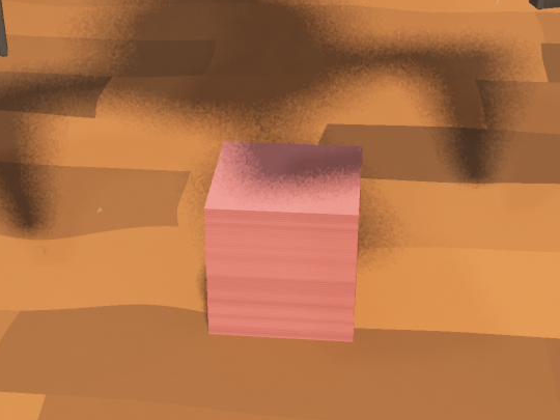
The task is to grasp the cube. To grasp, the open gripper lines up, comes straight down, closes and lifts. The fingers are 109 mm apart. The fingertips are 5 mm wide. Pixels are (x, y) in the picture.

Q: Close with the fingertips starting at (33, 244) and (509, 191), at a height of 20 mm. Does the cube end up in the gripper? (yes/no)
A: yes
